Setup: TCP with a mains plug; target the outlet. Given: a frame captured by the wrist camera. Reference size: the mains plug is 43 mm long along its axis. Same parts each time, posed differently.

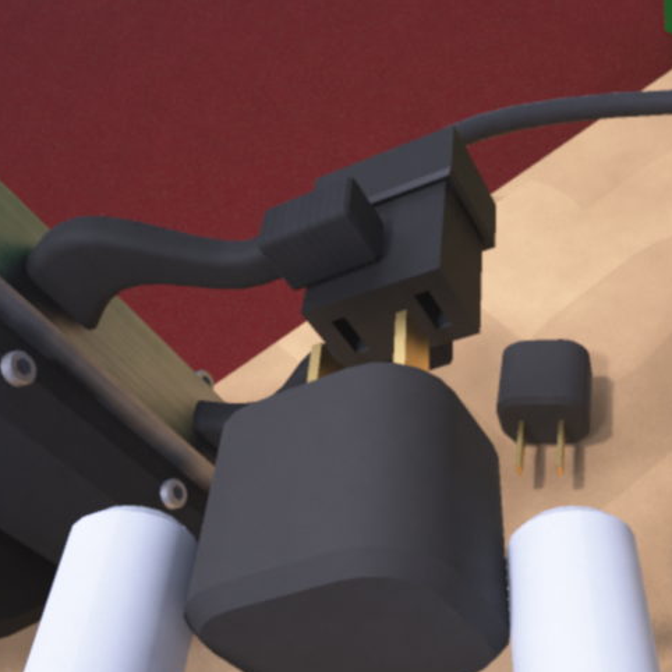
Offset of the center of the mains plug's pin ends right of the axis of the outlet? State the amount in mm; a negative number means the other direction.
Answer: -2.4
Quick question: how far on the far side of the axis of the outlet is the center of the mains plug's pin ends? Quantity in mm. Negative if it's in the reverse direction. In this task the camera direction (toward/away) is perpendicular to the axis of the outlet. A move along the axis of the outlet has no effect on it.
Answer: -0.3
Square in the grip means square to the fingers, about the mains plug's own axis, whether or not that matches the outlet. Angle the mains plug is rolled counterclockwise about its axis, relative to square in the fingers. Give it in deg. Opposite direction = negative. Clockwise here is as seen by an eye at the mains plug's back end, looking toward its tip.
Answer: 27
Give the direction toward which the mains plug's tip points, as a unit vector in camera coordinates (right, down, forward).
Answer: [0.00, -0.73, 0.68]

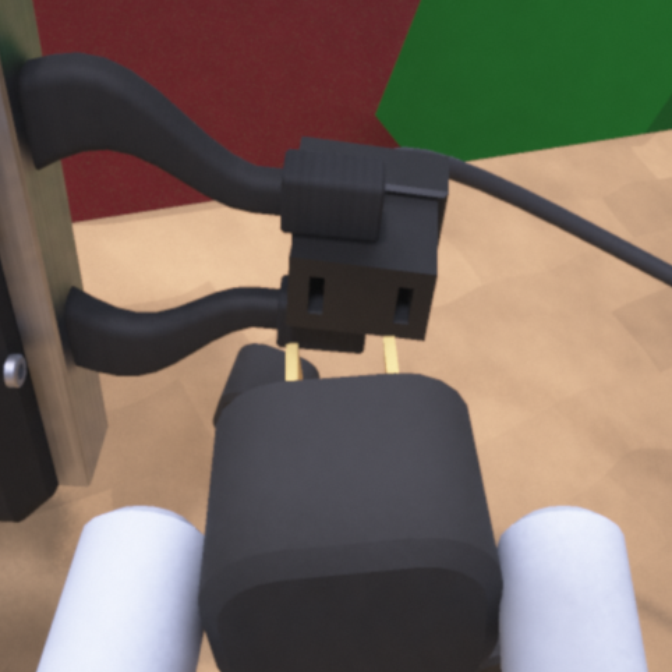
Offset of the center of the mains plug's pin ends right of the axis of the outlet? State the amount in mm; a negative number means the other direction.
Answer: -1.6
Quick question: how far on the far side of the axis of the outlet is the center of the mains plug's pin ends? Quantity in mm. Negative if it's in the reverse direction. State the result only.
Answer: -0.6
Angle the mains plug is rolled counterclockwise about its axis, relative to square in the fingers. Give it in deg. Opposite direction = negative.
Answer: 0
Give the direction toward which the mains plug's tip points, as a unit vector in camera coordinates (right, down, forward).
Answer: [-0.11, -0.67, 0.73]

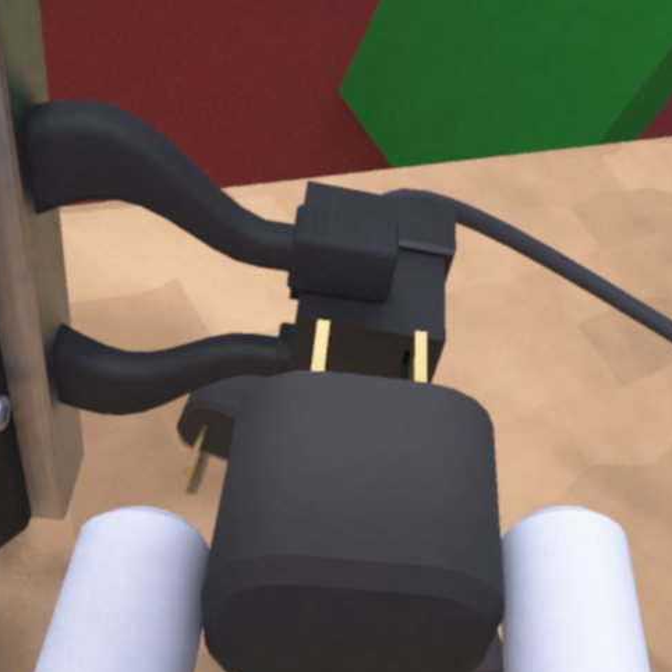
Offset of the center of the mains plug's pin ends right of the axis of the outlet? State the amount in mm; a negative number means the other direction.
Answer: 0.7
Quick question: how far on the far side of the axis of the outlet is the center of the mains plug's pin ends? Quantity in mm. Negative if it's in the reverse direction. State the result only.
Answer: -8.1
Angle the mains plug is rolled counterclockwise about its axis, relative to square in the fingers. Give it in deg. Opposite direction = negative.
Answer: -9
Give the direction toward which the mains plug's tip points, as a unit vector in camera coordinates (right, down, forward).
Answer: [0.00, -0.73, 0.68]

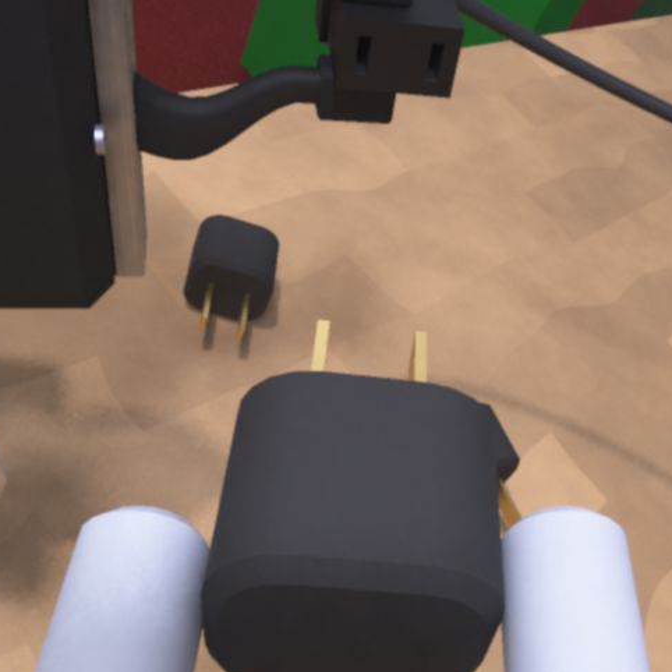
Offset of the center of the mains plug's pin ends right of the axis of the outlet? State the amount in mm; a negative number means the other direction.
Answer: -12.6
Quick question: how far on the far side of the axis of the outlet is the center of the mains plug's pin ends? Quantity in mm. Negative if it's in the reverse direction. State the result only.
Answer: 5.8
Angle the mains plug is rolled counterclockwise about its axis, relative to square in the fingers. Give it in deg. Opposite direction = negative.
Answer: -9
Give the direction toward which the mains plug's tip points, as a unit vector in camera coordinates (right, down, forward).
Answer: [0.00, -0.73, 0.68]

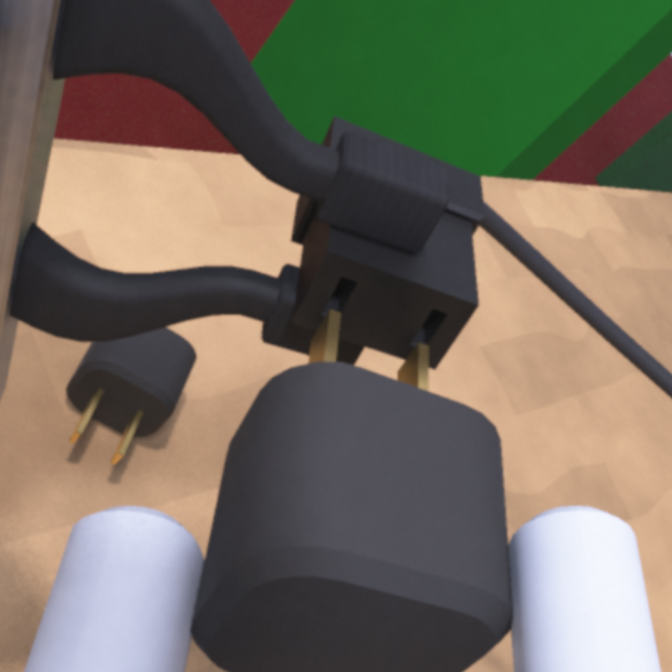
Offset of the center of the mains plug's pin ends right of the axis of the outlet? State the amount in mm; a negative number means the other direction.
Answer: -1.8
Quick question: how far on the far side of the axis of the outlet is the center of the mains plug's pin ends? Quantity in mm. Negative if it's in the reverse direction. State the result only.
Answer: 3.9
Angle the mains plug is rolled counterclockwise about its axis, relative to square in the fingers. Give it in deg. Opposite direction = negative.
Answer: -28
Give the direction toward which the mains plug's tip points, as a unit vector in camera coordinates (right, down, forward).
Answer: [0.00, -0.73, 0.68]

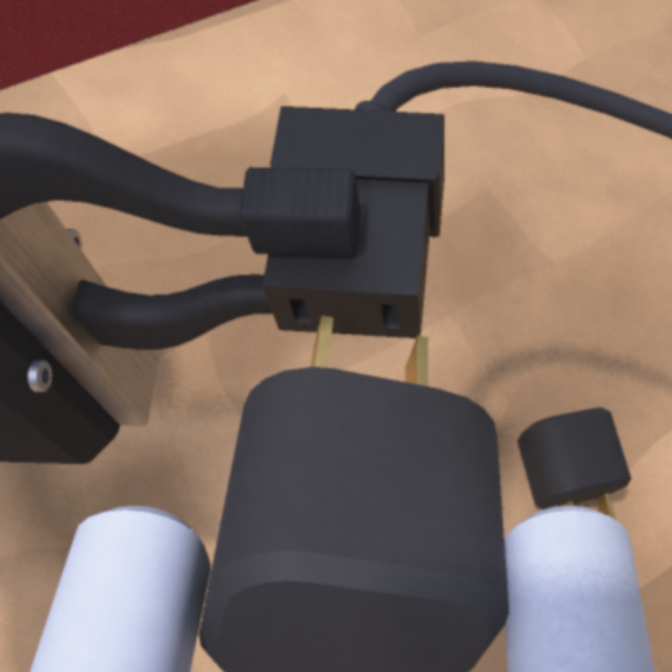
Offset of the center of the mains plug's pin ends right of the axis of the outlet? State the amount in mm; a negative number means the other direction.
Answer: 3.9
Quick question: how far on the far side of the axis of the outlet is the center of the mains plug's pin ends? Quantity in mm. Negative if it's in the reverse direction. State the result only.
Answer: -4.5
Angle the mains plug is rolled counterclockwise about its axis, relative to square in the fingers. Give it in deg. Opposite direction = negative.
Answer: -16
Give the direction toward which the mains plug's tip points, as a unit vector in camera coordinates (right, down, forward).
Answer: [0.00, -0.73, 0.68]

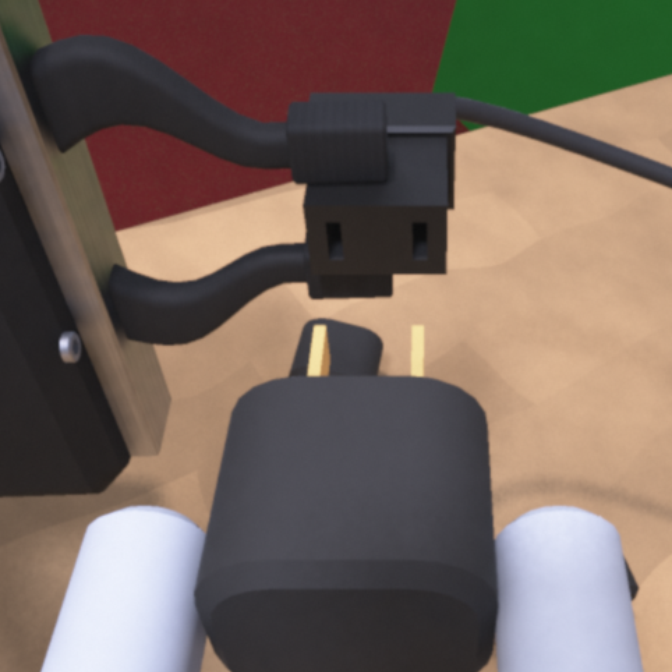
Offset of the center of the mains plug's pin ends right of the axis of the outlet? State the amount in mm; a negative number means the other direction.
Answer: 0.0
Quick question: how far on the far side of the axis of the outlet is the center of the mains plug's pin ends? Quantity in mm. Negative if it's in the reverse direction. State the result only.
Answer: 0.0
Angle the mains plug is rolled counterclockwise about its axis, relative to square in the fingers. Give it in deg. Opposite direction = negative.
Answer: 0
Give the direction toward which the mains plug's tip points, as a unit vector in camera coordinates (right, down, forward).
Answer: [0.00, -0.73, 0.68]

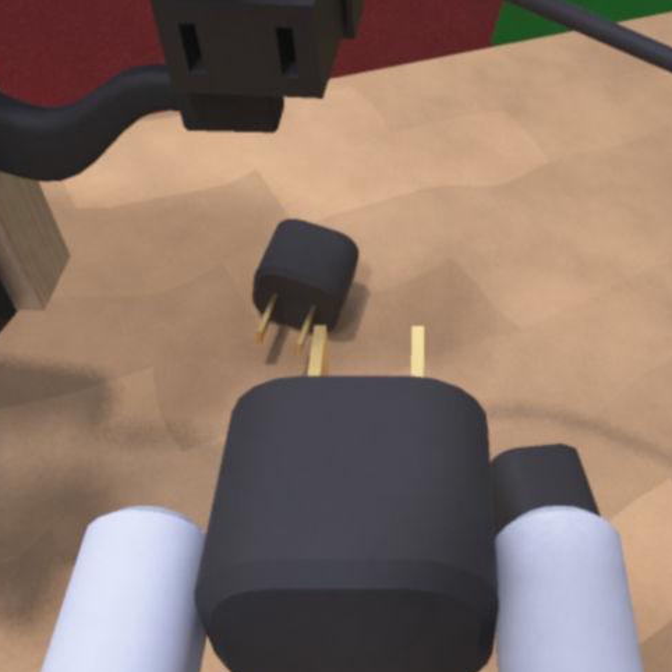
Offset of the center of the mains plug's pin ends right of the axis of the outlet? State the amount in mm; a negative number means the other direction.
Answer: 26.7
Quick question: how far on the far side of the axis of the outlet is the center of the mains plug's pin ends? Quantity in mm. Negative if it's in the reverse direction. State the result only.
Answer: 17.7
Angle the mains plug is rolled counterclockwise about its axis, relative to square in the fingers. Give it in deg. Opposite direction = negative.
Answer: 0
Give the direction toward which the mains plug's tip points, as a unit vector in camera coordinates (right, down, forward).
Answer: [0.00, -0.73, 0.68]
